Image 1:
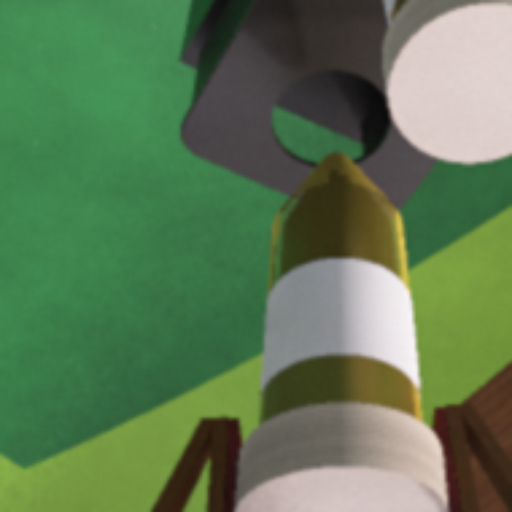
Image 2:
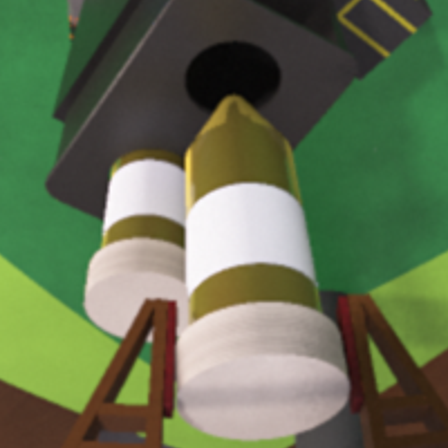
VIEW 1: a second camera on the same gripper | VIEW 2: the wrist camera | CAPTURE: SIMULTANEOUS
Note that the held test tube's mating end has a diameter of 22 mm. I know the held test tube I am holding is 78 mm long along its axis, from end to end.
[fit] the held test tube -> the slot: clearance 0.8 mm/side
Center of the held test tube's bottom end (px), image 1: (335, 164)
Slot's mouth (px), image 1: (331, 121)
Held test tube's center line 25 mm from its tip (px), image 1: (337, 253)
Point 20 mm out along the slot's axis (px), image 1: (335, 183)
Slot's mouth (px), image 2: (233, 81)
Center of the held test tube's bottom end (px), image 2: (233, 105)
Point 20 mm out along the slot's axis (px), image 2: (235, 133)
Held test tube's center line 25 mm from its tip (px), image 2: (241, 178)
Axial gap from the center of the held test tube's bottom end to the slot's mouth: 12 mm
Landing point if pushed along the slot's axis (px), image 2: (232, 75)
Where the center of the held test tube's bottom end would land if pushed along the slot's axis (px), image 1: (333, 128)
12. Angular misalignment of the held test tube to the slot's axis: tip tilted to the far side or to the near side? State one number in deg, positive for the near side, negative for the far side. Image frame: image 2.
0
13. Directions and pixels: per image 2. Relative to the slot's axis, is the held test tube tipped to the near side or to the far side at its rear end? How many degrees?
0°
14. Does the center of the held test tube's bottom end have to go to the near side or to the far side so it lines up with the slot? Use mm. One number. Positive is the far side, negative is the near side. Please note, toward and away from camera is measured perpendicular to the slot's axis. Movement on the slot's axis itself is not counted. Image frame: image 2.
2
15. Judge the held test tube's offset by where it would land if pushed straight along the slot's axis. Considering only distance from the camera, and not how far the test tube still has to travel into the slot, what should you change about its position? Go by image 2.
Move it farther from the camera
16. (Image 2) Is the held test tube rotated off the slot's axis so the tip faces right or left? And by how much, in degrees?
2° left
